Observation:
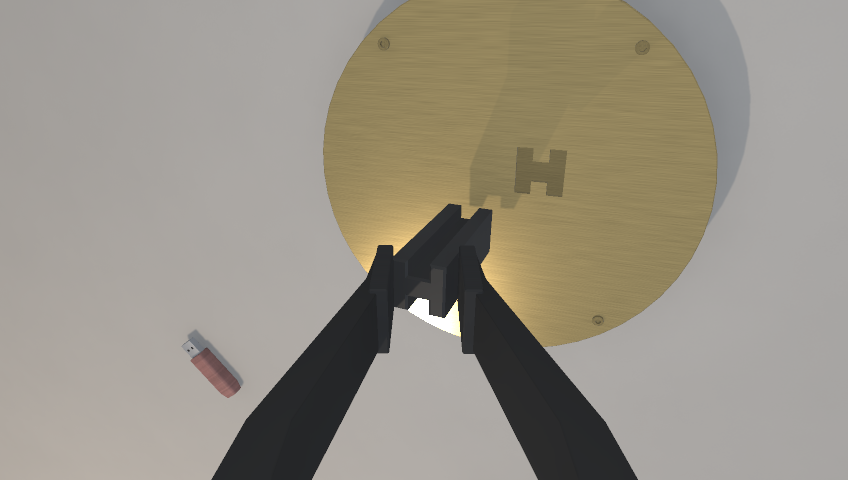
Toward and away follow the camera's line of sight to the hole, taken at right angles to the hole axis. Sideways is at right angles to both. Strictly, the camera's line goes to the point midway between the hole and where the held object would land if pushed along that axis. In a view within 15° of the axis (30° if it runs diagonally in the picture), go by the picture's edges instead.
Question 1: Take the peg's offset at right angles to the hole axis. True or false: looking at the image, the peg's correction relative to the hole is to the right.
True

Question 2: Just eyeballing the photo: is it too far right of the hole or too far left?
It's too far left.

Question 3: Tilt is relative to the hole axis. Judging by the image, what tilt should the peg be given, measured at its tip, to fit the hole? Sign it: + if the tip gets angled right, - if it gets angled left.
-4.5°

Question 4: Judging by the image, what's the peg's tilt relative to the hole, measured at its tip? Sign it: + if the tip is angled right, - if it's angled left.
4.5°

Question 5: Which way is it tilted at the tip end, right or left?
right

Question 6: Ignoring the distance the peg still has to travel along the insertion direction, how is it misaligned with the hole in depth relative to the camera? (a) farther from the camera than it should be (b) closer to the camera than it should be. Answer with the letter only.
a

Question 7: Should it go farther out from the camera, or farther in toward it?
Farther in toward the camera, 31.1 mm.

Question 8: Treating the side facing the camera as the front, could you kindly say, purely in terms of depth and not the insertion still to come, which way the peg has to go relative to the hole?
Toward the front
